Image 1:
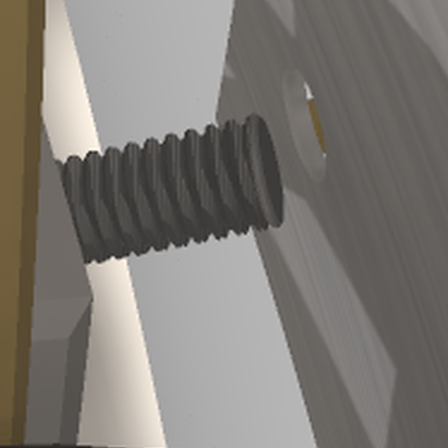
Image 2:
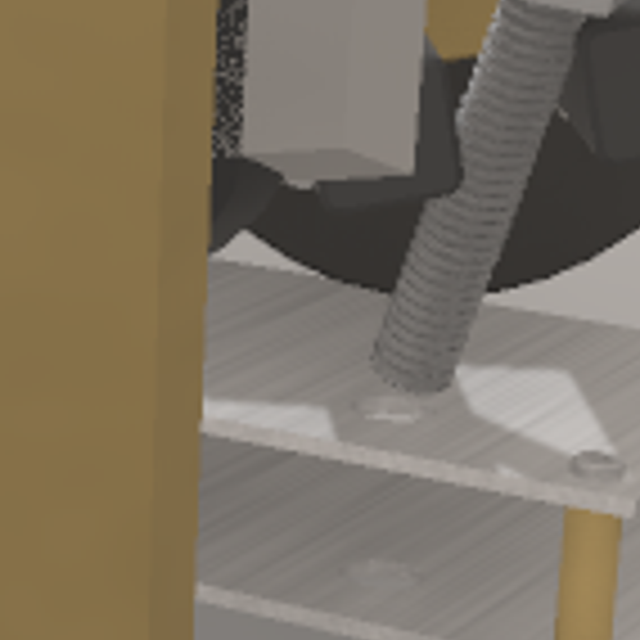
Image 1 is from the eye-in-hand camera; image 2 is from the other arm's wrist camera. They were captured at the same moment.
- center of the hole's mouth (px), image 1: (304, 123)
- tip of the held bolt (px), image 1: (271, 169)
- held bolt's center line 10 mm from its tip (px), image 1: (131, 199)
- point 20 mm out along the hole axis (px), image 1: (17, 200)
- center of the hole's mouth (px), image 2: (393, 408)
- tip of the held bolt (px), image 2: (409, 371)
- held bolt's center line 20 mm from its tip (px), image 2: (475, 194)
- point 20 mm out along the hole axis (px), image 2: (407, 200)
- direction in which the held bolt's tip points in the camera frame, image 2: [-0.17, 0.81, 0.55]
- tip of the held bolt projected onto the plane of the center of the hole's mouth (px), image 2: (407, 403)
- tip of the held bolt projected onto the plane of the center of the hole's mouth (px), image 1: (314, 157)
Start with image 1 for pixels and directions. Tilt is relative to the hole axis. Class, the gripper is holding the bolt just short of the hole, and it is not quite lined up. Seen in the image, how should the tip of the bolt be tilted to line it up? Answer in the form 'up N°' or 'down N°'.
up 3°
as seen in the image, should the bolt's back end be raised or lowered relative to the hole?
it should be lowered.
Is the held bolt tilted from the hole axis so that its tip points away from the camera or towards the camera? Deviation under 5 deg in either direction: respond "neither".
towards
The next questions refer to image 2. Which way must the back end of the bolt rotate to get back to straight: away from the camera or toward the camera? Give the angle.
Away from the camera, 17°
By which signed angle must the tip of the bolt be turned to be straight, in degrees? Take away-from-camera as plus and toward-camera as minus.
-17°
